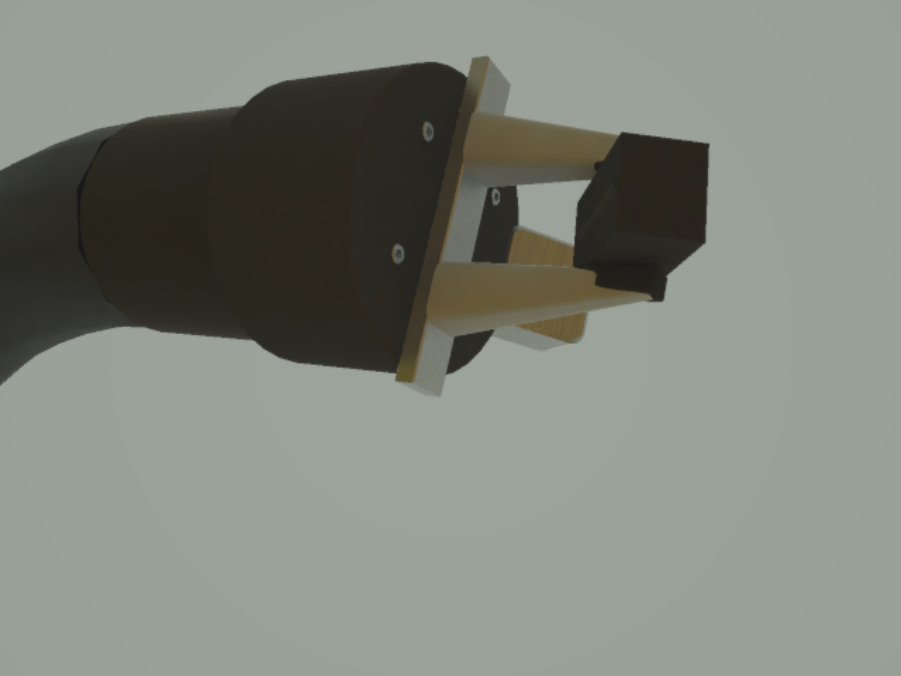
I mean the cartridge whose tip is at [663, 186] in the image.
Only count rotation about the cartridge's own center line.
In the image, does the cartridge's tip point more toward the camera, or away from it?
Toward
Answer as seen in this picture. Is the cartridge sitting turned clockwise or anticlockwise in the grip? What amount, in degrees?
7 deg anticlockwise
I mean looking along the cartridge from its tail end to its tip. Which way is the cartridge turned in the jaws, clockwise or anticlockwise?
Clockwise
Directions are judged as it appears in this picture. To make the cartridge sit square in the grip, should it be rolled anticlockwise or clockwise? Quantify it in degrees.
7 deg clockwise
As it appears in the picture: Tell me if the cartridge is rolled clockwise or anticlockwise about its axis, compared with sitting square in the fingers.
Anticlockwise
